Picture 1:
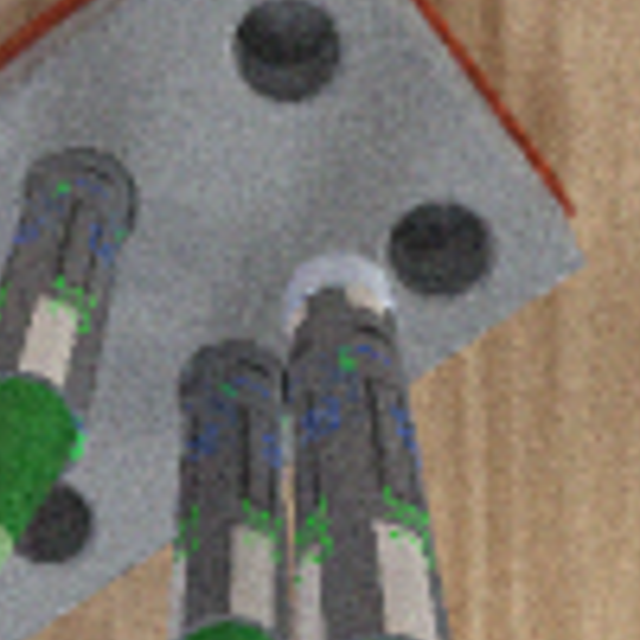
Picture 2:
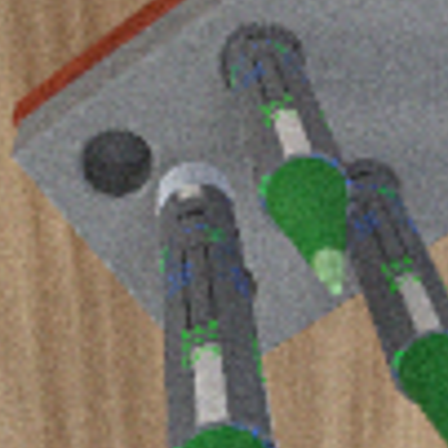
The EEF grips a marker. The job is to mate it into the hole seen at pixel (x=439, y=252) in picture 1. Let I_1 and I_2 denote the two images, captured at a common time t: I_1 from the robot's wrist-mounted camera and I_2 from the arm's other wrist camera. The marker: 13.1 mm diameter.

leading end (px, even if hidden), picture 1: (338, 299)
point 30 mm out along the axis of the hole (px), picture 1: (461, 340)
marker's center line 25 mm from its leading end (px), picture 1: (347, 381)
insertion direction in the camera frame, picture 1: [0.00, -0.46, 0.89]
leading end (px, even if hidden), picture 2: (194, 194)
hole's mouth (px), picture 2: (117, 165)
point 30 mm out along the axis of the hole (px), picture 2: (114, 224)
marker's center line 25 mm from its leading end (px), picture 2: (200, 249)
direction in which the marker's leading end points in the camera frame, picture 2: [0.00, -0.46, 0.89]
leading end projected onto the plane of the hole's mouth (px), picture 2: (191, 163)
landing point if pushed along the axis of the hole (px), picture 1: (333, 253)
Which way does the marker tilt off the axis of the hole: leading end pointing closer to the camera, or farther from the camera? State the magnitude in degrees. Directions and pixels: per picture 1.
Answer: 0°
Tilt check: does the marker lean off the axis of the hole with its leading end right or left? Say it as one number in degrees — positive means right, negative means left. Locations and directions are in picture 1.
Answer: 0
